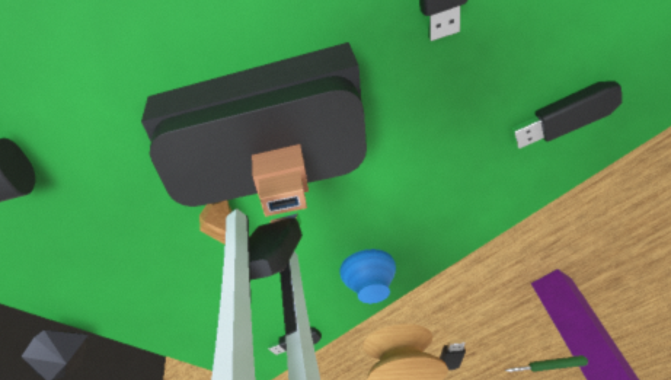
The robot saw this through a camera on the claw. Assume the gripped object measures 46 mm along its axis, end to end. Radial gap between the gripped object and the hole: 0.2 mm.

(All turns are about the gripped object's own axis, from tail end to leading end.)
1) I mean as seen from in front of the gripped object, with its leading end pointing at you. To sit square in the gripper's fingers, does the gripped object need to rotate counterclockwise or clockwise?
clockwise
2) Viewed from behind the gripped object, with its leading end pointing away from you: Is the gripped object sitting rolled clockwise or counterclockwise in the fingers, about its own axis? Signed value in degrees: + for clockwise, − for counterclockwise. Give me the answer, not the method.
20
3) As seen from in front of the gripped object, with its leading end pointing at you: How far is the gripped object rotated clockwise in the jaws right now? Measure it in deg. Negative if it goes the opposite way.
-20
